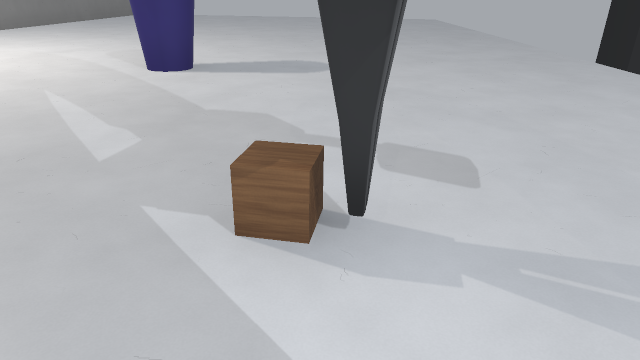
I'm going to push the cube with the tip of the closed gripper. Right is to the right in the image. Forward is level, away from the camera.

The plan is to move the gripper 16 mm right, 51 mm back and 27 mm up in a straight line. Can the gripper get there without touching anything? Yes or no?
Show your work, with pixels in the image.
Path of the gripper's tip: [357, 211] to [438, 210]
Height above the table: 9 mm to 36 mm
Nothing is in the way.
Answer: Yes
